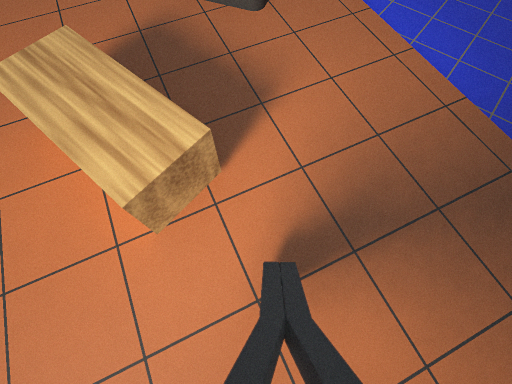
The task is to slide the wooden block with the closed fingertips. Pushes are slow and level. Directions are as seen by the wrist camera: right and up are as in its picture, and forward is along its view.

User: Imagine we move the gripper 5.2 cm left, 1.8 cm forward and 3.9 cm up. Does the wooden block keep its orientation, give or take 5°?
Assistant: Yes.

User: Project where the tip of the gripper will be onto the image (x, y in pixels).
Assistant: (179, 190)
